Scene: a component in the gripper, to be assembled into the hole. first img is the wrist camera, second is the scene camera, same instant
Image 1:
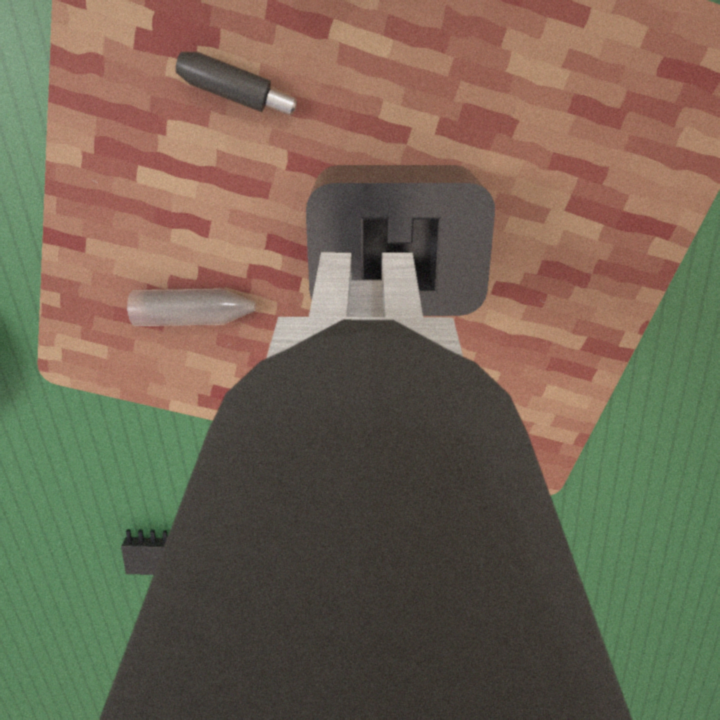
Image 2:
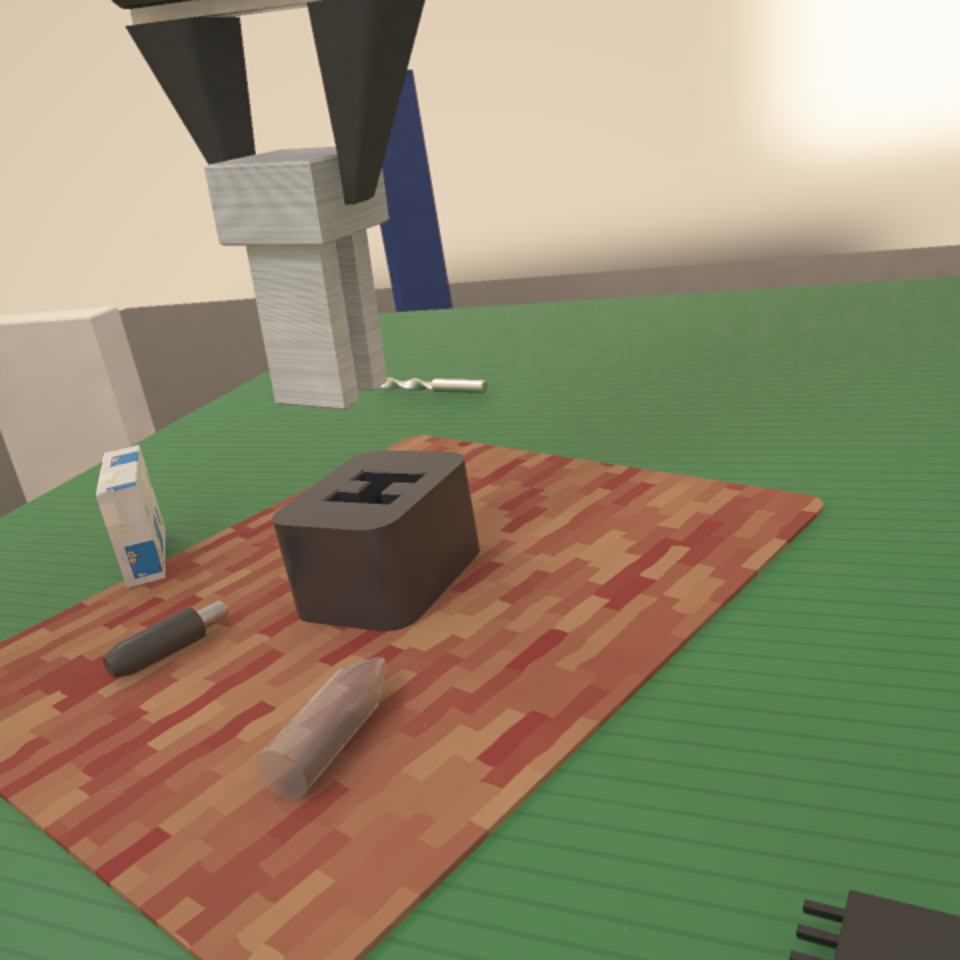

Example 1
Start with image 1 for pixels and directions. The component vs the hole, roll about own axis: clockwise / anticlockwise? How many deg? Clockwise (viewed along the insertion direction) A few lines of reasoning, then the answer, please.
Across its tip, its midline runs from (326, 292) to (407, 293)
Matched to the hole, that would run from (326, 293) to (407, 293)
So it's rolled about 0°
Answer: 0°

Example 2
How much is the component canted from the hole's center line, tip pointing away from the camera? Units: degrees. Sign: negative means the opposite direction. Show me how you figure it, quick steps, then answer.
If it were straight, the component would be seen about 20° from end-on
It's seen about 25° from end-on
Its back end leans 25 - 20 = 5° further from the camera, so its tip points nearer to the camera
Answer: -5

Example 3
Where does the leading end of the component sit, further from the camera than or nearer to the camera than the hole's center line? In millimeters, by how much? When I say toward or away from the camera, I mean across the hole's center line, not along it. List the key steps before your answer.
Image 1: tip at (366, 293), hole at (400, 256)
Image 2: tip at (332, 394), hole at (375, 486)
Let g be the gap along the axis, d the offset away from image 1's camera, and s the offset to the right in image 1
s ≈ -14.9 mm
In image 1 it looks 11.2 mm out along the axis: 0.3 g + 0.95 d + 0.09 s = 11.2
In image 2 it looks 40.4 mm out along the axis: 0.93 g - 0.18 d + 0.31 s = 40.4
Solving: g = 48.0 mm, d = -2.0 mm
Answer: 2.0 mm nearer

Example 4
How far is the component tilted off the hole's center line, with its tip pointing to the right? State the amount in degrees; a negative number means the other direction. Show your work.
Tip at (366, 293)
10 mm back along its center line: (366, 304)
If it were straight, that would be at (366, 302)
The difference has a component of 0.3 px to the left
At about 2.76 px/mm, that's 0.3 / 2.76 = 0.1 mm
Its back end leans asin(0.1 / 10) = 1° that way, so its tip points to the right
Answer: 1

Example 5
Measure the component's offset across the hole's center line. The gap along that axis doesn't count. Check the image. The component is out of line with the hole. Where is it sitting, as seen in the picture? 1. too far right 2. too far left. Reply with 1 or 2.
2

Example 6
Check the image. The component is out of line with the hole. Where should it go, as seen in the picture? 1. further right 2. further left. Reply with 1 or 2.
1
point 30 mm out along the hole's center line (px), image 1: (403, 278)
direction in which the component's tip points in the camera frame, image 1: [0.01, -0.51, 0.86]
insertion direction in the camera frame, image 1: [0.01, -0.44, 0.90]
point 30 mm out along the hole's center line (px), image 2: (362, 422)
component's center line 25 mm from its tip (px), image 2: (323, 334)
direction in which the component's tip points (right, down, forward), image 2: [0.09, 0.90, 0.42]
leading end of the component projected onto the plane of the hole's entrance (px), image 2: (356, 500)
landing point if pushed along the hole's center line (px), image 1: (366, 255)
